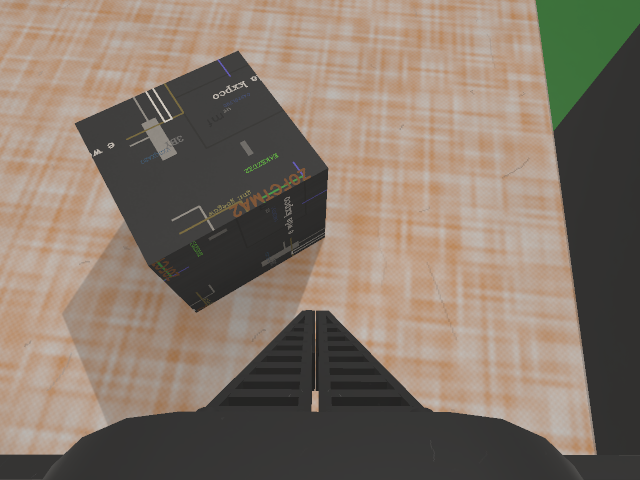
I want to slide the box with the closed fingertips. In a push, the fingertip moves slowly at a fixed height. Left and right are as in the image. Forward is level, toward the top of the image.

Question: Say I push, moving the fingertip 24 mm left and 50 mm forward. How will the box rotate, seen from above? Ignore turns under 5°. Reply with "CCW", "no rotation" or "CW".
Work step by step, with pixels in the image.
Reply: The push goes from (315, 327) to (247, 184).
In the image, it goes mostly up.
The center of mass is at (216, 188). Projected to the push's height, it's at (202, 154).
The push's line passes right of the center of mass.
Pushing up, right of the center of mass, turns it counterclockwise.
Answer: CCW
